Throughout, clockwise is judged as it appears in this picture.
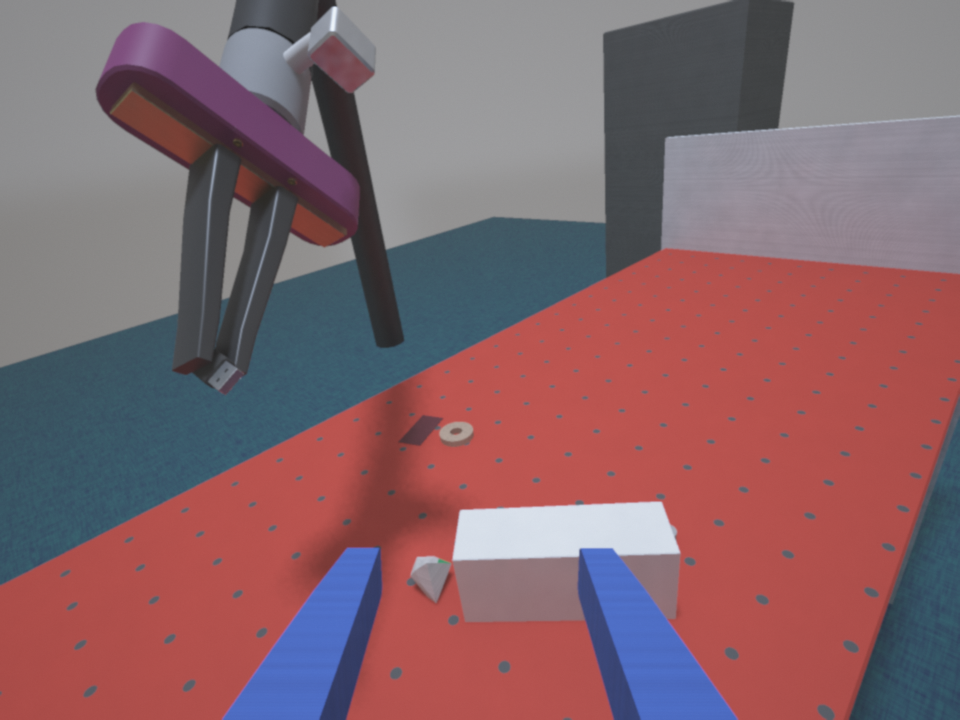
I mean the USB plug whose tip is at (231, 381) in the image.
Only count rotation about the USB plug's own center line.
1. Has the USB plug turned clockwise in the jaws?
Yes
